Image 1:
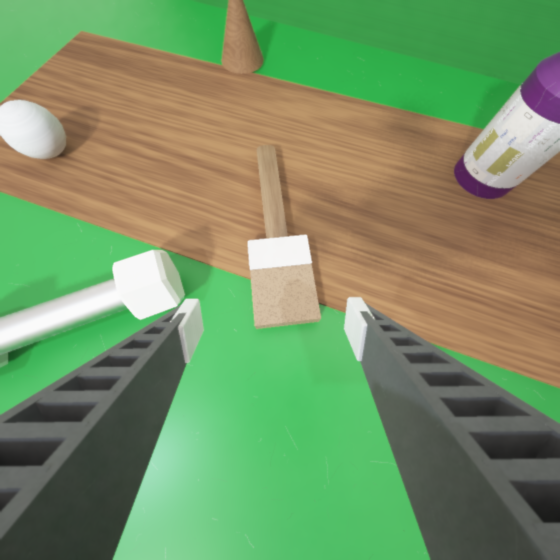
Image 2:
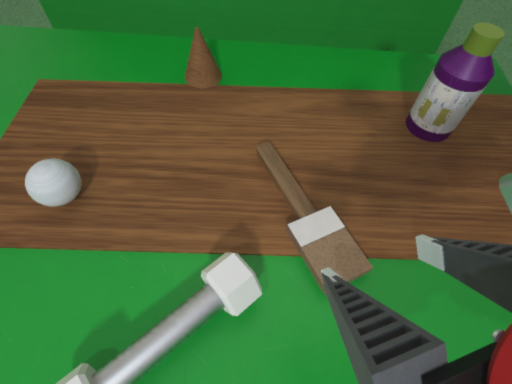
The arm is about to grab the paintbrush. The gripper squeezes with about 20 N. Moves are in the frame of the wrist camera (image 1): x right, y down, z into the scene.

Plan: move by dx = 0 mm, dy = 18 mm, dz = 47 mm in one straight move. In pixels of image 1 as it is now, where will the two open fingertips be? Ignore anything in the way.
[223, 333] and [326, 332]

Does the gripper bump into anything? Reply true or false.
false
